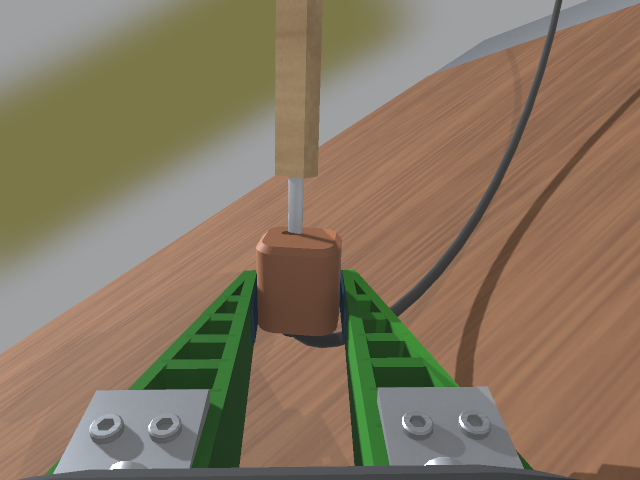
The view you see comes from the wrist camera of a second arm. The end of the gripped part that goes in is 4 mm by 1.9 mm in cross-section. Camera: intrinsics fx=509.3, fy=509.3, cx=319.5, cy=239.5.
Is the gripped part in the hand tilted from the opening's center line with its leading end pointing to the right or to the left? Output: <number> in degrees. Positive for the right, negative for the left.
-1

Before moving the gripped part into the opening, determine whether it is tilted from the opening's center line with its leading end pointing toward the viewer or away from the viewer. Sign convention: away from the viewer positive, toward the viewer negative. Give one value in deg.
-6

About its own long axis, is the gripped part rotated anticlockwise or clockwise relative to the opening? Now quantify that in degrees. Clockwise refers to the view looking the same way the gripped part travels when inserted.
Can't tell exactly from this view: somewhere between 42 deg clockwise and 13 deg clockwise. I'd look again from closer, or from another side.

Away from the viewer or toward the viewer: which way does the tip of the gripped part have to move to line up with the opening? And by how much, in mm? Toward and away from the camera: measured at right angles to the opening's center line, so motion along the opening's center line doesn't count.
0.2 mm away

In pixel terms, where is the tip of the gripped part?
[295, 232]

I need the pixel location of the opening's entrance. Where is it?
[290, 233]

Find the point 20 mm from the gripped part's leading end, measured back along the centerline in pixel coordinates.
[296, 149]

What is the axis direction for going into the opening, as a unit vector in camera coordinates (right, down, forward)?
[-0.02, 0.94, 0.35]

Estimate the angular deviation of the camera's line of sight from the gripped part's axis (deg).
76

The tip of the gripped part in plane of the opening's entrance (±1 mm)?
Yes

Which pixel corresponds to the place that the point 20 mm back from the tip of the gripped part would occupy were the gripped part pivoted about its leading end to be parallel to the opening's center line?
[295, 150]

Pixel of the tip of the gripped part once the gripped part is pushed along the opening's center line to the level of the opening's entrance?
[295, 233]

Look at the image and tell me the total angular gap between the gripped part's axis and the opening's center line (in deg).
6
